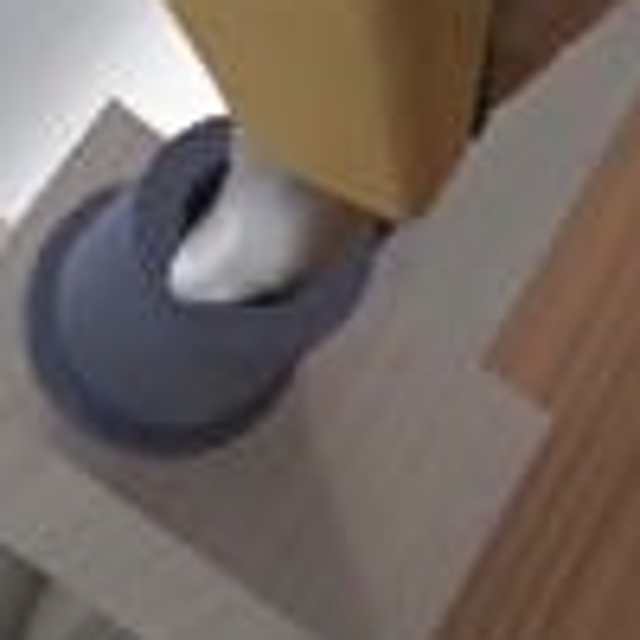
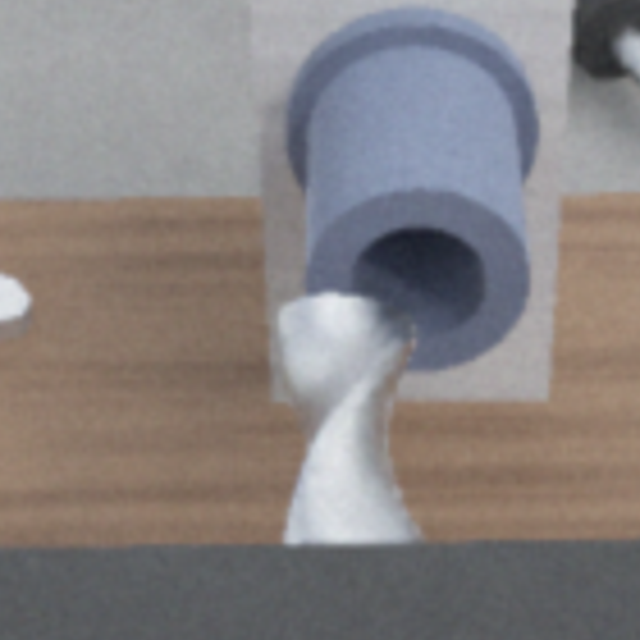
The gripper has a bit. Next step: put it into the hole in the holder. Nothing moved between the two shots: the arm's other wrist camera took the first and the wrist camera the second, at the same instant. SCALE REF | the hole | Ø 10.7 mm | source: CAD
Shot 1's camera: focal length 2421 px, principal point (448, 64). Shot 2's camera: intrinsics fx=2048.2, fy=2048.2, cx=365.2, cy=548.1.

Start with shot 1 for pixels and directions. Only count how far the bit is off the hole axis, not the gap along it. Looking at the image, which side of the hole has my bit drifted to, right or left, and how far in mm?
Left, 4.2 mm

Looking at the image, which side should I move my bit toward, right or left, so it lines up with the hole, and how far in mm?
Right, 4.2 mm

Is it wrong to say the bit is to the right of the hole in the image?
Yes

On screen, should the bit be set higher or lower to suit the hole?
higher

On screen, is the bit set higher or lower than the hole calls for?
lower
